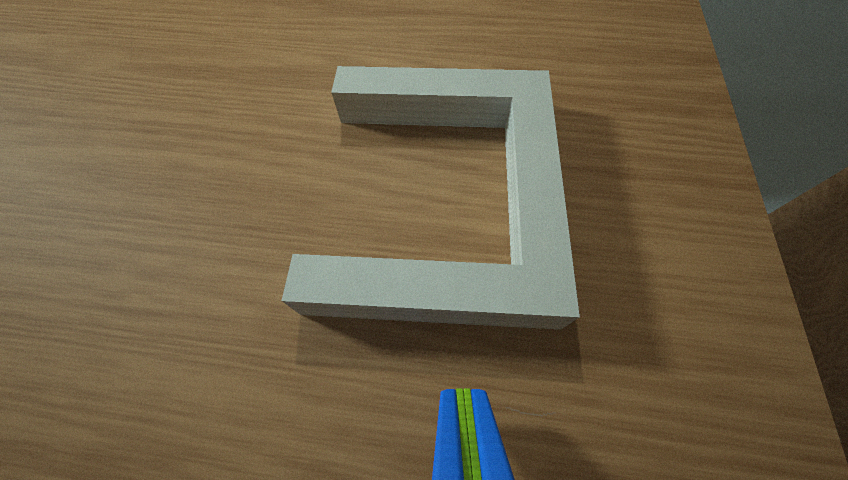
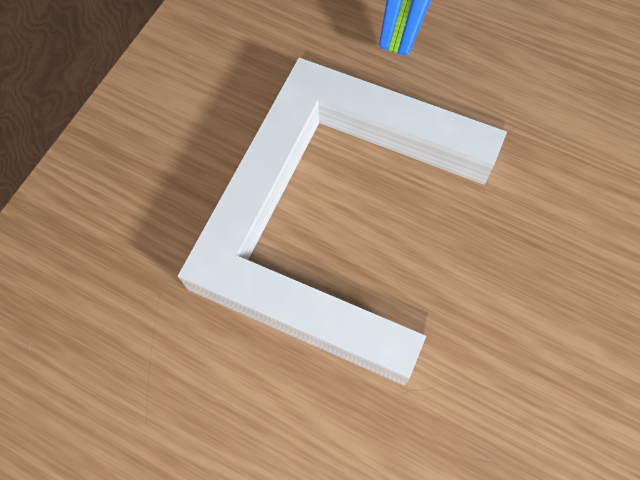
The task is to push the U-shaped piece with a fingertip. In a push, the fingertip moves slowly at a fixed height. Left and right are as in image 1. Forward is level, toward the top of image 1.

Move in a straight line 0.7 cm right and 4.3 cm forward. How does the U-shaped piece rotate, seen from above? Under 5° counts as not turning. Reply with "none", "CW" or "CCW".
none

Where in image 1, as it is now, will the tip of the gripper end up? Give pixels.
[475, 276]
